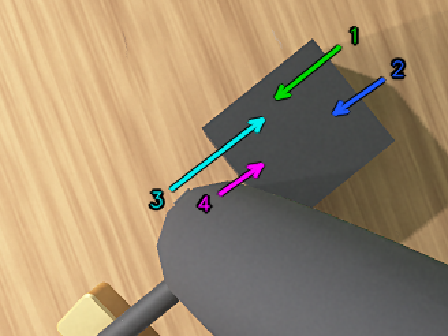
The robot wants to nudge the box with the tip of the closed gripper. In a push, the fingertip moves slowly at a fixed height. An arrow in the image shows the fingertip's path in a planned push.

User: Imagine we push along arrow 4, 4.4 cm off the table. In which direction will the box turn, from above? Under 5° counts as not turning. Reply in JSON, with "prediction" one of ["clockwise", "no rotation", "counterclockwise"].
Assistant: {"prediction": "no rotation"}
